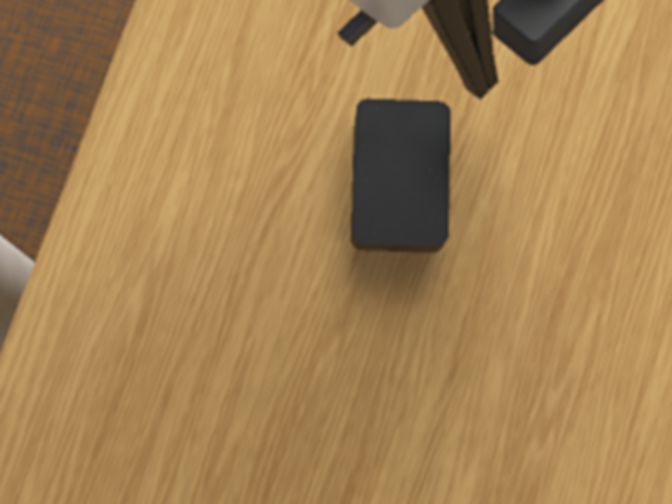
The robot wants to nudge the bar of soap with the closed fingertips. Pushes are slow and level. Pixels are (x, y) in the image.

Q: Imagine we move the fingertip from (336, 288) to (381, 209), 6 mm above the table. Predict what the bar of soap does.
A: It slides along with almost no turn.
